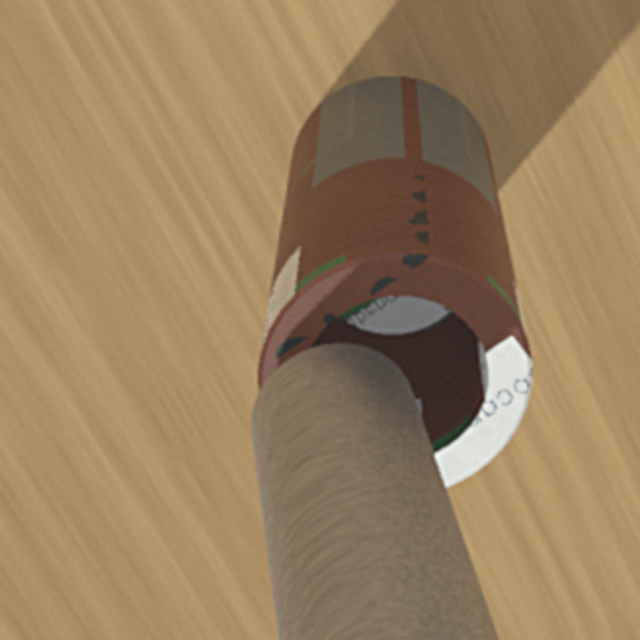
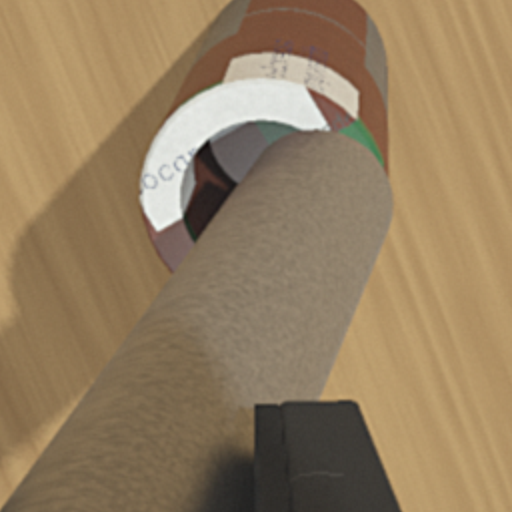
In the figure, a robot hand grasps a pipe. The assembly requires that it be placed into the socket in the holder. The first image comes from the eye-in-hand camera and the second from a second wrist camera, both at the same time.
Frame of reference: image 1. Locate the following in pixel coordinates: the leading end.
(334, 418)
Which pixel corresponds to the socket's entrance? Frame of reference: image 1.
(396, 380)
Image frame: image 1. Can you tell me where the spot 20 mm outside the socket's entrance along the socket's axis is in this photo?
(399, 517)
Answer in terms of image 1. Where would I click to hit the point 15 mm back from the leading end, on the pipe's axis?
(358, 518)
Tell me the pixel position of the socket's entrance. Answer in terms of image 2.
(263, 201)
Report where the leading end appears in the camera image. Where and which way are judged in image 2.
(319, 200)
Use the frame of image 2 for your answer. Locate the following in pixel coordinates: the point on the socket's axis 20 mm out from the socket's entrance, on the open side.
(244, 283)
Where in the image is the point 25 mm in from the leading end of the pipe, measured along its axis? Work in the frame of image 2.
(257, 310)
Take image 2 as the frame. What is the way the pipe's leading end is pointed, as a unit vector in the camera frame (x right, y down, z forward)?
[0.25, -0.25, 0.94]
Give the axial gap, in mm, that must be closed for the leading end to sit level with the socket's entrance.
3.1 mm
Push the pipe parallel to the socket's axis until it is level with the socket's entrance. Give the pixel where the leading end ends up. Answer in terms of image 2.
(320, 189)
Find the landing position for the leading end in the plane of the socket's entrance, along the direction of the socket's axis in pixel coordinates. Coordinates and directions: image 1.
(335, 399)
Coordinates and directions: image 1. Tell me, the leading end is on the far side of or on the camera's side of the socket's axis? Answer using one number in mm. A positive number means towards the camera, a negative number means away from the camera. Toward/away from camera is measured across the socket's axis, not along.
-1.7
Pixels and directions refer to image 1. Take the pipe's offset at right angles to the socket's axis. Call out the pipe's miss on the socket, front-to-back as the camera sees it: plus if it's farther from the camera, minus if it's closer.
+1.7 mm
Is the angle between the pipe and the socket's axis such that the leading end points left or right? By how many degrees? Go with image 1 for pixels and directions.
left, 8.2°
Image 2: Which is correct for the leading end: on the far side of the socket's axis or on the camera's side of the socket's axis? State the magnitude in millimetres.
camera's side, 2.1 mm
